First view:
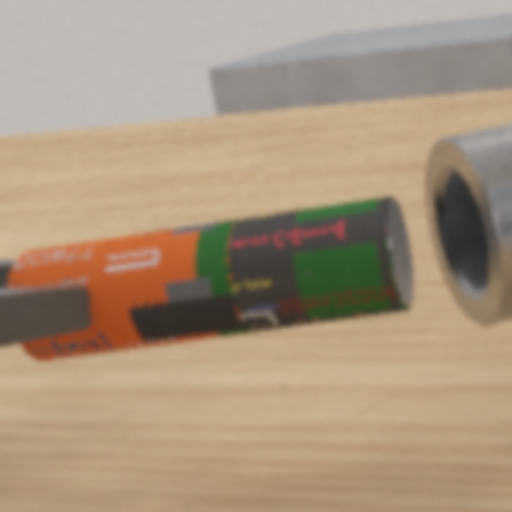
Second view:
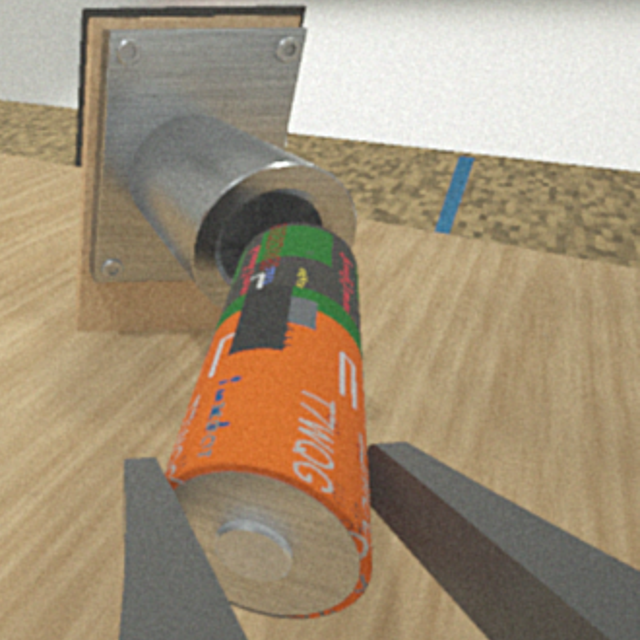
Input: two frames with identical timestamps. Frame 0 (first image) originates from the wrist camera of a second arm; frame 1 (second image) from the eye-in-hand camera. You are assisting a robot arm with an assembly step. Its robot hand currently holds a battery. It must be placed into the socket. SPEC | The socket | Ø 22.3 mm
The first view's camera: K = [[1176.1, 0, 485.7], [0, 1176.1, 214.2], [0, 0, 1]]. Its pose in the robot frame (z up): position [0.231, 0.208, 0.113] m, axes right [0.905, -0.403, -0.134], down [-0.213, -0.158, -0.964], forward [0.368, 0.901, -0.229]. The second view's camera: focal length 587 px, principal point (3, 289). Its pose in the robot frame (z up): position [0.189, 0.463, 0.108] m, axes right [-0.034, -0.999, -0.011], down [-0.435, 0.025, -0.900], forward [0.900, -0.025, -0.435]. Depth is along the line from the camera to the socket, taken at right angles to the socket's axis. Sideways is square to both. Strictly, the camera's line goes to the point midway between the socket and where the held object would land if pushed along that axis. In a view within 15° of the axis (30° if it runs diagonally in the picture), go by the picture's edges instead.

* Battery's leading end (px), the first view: (401, 253)
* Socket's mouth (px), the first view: (460, 233)
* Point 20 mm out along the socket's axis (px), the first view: (356, 258)
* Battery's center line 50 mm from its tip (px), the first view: (137, 291)
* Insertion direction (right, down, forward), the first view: [0.91, -0.21, 0.37]
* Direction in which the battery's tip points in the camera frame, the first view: [0.98, -0.14, -0.12]
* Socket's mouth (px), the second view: (273, 245)
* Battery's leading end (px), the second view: (295, 272)
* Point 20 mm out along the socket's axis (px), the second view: (323, 285)
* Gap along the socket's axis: 11.5 mm
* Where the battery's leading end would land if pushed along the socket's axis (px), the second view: (270, 250)
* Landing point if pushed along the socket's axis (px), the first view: (460, 239)
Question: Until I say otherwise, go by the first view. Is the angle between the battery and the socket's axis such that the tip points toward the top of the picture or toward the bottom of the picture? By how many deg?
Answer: Down, 5°
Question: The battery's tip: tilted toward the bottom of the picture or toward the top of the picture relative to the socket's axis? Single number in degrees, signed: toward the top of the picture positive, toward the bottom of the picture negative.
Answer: -5
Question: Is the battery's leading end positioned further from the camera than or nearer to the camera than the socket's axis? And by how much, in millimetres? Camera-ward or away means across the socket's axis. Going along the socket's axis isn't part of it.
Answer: Further, 0.9 mm
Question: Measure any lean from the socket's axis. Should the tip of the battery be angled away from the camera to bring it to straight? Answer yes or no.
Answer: yes
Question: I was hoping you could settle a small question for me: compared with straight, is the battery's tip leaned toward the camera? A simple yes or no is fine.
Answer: Yes
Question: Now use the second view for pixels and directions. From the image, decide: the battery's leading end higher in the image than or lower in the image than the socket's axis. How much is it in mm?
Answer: Lower, 1.3 mm
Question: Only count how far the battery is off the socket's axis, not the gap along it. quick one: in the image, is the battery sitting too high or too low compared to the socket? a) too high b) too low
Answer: b
